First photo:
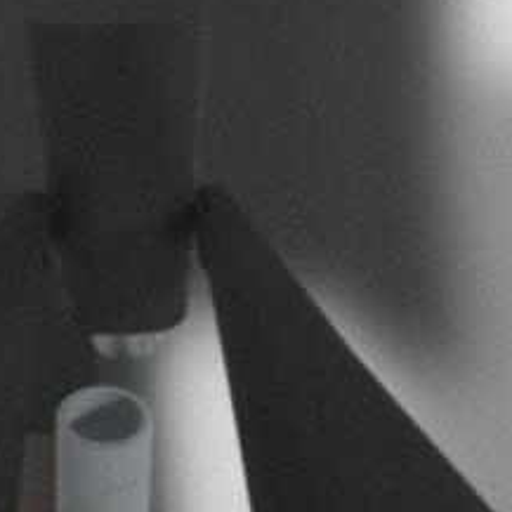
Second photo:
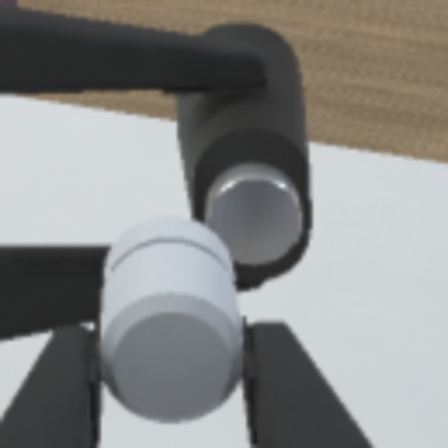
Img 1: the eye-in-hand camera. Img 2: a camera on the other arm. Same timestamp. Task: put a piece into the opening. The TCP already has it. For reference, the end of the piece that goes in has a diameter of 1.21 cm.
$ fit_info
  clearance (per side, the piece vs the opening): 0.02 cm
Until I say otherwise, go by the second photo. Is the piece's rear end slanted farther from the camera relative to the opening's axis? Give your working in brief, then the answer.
Tip at (254, 221)
50 mm back along its center line: (241, 121)
If it were straight, that would be at (232, 104)
The difference has a component of 17.4 px farther from the camera
At about 5.98 px/mm, that's 17.4 / 5.98 = 2.9 mm
Its rear end leans asin(2.9 / 50) = 3° that way, so its tip points closer to the camera
Answer: Yes
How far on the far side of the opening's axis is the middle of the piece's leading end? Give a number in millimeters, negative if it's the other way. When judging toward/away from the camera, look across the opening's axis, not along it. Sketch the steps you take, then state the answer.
The second photo: tip at (254, 221), opening at (168, 274)
The first photo: tip at (126, 339), opening at (104, 416)
Let g be the gap along the axis, d the offset away from the second photo's camera, and s the offset to the right in the second photo
s ≈ 11.3 mm
In the second photo it looks 6.3 mm out along the axis: 0.41 g - 0.91 d + 0.07 s = 6.3
In the first photo it looks 12.6 mm out along the axis: 0.77 g + 0.04 d + 0.64 s = 12.6
Solving: g = 7.1 mm, d = -2.8 mm
Answer: -2.8
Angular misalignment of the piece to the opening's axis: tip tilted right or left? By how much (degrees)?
Left, 1°
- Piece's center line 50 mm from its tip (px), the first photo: (116, 63)
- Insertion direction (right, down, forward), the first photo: [-0.01, 0.93, 0.36]
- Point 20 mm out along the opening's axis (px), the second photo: (166, 214)
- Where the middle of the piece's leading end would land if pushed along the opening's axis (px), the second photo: (258, 243)
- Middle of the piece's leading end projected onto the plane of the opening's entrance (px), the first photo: (125, 373)
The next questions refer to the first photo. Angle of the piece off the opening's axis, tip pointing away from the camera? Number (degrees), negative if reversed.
-1
